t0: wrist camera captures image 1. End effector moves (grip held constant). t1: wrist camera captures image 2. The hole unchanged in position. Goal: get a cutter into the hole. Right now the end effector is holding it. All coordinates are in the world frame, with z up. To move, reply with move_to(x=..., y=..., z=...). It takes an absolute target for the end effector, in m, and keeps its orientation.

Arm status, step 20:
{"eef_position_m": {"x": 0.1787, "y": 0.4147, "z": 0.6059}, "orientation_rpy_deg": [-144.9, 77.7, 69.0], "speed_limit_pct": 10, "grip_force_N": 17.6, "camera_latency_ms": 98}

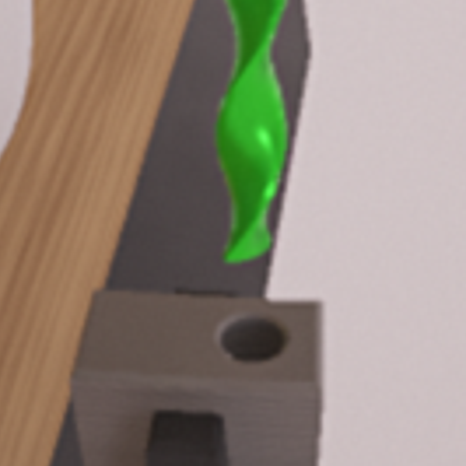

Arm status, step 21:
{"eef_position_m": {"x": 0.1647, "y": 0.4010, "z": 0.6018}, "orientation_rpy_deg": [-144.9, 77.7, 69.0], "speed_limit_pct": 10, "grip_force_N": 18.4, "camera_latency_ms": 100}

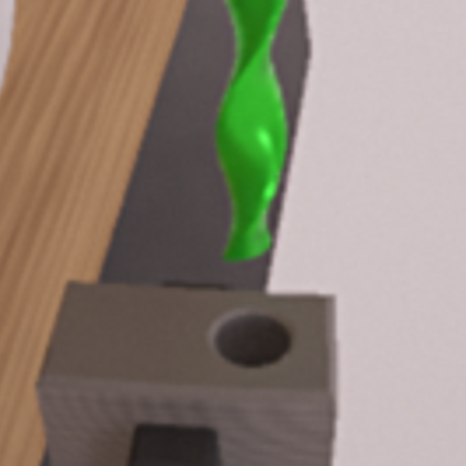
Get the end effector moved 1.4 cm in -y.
move_to(x=0.1647, y=0.3870, z=0.6018)
